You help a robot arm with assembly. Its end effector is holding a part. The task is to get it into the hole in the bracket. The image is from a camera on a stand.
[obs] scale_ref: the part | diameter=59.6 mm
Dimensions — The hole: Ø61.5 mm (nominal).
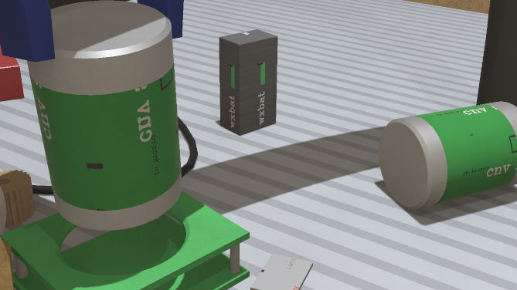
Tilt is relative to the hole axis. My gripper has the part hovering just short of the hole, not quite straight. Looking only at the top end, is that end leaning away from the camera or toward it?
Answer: Toward the camera.
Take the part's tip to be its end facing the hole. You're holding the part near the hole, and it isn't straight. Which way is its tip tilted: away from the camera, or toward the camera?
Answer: away
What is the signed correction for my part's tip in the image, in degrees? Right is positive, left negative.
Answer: -2°
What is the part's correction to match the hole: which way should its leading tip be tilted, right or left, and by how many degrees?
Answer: Left, 2 degrees
